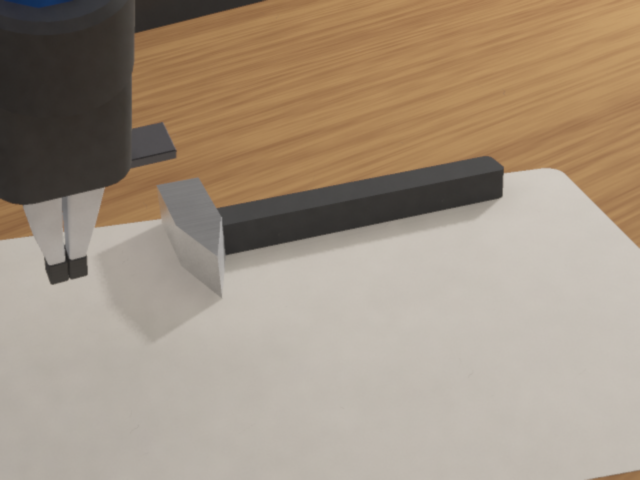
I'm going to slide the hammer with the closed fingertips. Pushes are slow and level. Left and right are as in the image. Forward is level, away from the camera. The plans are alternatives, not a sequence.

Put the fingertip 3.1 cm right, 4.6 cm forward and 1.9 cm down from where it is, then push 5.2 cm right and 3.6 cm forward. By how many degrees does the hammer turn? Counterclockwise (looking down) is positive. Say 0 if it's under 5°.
44

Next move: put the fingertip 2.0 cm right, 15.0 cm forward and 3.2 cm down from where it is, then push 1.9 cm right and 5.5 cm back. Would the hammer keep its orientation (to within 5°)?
No

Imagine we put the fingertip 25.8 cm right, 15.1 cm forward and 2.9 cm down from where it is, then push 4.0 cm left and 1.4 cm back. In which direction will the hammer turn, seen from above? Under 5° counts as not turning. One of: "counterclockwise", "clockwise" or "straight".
straight

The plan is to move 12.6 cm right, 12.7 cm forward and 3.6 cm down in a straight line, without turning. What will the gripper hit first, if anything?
The hammer
